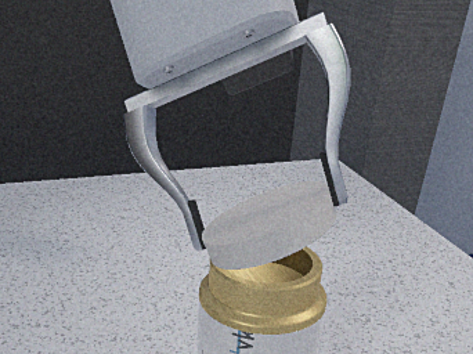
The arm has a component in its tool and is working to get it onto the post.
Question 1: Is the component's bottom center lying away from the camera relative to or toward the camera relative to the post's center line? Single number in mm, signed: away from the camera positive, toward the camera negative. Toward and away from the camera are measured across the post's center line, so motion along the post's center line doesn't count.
-2.0

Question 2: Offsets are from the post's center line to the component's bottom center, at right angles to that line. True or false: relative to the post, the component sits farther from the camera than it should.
False

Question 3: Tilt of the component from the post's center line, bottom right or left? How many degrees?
right, 26°

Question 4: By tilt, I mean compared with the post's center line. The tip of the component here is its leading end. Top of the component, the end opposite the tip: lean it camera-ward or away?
Camera-ward

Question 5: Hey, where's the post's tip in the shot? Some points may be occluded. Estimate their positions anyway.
(266, 259)

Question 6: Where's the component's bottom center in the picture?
(272, 236)

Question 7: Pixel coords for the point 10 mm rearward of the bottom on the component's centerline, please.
(264, 215)

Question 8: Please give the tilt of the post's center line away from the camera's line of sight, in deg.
62°

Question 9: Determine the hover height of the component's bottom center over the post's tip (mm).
12.5 mm

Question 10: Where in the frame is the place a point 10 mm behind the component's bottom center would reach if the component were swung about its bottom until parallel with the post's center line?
(275, 214)

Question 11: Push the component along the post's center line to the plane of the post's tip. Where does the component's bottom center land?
(269, 261)
